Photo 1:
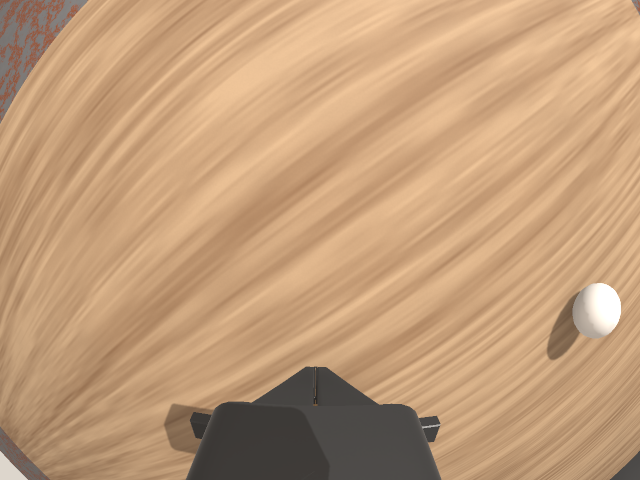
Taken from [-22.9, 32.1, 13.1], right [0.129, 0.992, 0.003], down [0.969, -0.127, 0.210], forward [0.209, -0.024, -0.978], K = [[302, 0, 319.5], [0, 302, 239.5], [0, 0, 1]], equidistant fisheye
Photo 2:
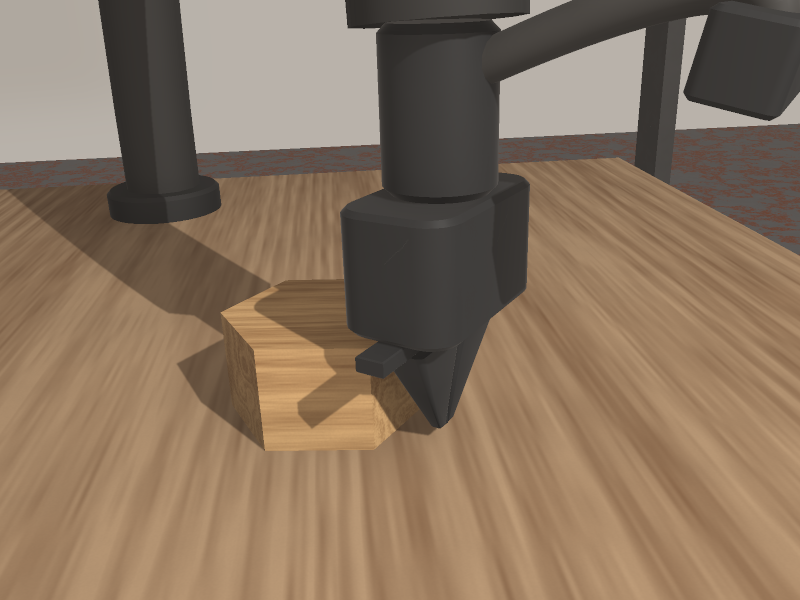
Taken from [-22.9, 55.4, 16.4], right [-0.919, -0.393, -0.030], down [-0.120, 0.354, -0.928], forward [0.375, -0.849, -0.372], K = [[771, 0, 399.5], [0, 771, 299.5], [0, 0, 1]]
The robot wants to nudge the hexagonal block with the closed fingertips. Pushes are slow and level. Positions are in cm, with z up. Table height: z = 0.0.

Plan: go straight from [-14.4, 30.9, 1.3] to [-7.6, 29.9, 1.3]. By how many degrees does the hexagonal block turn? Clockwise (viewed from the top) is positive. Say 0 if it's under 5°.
0
